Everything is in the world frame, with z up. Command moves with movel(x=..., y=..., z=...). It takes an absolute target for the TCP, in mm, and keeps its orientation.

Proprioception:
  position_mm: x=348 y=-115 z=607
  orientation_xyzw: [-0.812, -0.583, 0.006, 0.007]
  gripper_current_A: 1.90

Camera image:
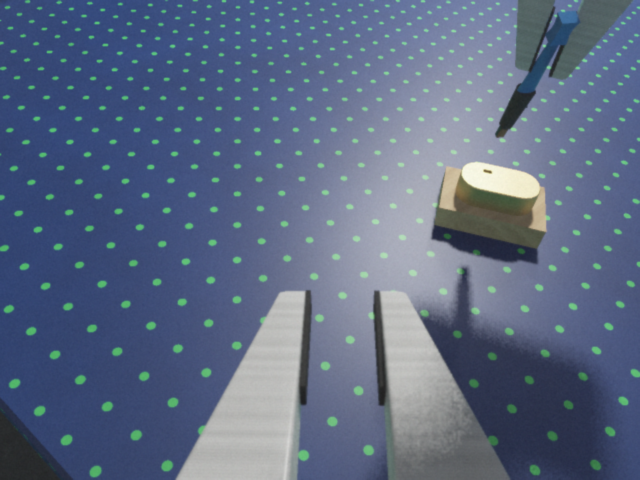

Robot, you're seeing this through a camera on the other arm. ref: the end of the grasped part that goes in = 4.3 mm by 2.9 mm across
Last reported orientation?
[-0.812, -0.583, 0.006, 0.007]
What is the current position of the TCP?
x=348 y=-115 z=607
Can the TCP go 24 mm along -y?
movel(x=348, y=-139, z=607)
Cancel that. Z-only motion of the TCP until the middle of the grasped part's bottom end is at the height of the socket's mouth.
movel(x=348, y=-115, z=583)
